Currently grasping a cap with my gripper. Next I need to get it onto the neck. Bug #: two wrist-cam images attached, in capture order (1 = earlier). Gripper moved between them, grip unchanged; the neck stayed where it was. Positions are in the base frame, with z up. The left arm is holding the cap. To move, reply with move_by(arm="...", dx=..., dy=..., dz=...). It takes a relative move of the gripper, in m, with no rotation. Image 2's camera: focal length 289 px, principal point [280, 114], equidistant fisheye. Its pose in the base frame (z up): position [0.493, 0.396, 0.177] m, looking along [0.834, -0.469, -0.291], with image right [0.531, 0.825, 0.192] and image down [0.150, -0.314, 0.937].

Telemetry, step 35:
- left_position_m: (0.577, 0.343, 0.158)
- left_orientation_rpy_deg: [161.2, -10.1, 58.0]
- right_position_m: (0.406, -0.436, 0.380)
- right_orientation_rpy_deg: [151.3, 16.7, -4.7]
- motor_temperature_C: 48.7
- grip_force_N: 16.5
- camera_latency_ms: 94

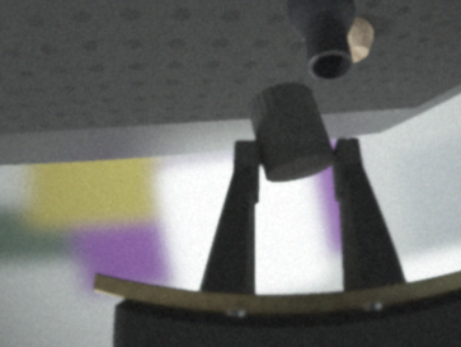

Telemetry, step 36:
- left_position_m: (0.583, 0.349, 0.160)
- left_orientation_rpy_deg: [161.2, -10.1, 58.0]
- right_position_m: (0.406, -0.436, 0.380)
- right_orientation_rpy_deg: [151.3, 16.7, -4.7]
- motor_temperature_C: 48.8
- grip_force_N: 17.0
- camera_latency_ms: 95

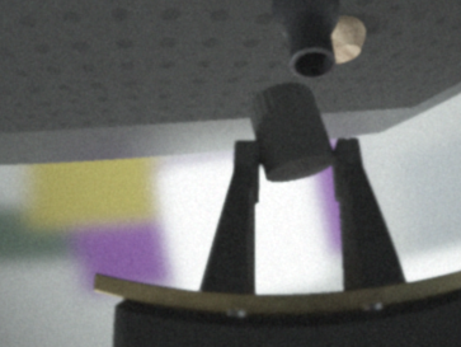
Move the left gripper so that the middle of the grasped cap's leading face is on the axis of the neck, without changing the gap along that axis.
move_by(arm="left", dx=0.009, dy=0.011, dz=0.003)
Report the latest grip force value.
17.0 N
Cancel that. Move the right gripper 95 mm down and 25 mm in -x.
move_by(arm="right", dx=-0.025, dy=0.000, dz=-0.095)
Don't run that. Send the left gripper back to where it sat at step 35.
move_by(arm="left", dx=-0.006, dy=-0.006, dz=-0.002)
